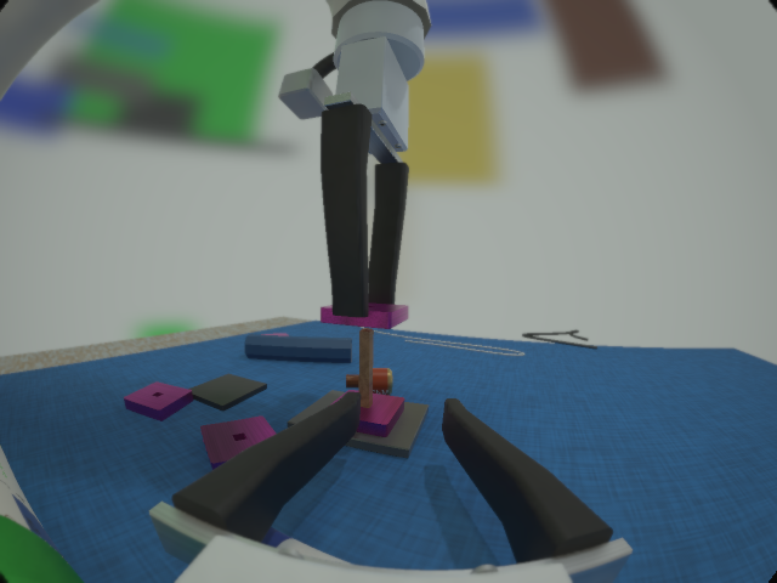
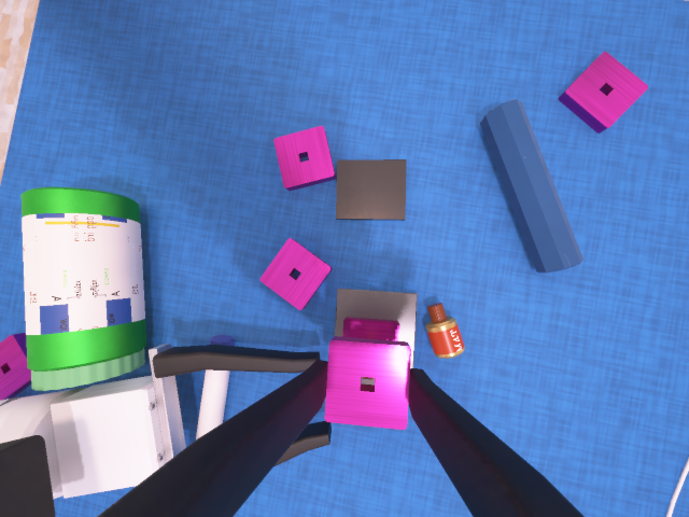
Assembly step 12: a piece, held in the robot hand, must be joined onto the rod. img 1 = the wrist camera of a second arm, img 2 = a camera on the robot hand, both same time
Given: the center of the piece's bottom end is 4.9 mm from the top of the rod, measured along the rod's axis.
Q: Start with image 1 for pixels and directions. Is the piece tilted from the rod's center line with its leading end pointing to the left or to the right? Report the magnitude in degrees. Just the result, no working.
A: 0°
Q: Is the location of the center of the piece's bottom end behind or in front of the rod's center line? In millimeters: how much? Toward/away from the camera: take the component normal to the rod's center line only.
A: 0 mm
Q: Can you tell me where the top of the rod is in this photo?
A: [366, 328]
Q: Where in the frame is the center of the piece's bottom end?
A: [367, 320]
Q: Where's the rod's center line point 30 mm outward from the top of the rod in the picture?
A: [367, 279]
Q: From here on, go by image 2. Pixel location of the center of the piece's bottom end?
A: [368, 377]
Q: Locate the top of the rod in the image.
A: [368, 374]
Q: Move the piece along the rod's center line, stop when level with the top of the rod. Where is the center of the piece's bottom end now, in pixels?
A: [368, 374]
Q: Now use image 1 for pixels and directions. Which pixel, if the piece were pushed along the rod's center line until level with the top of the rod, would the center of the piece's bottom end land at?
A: [366, 328]
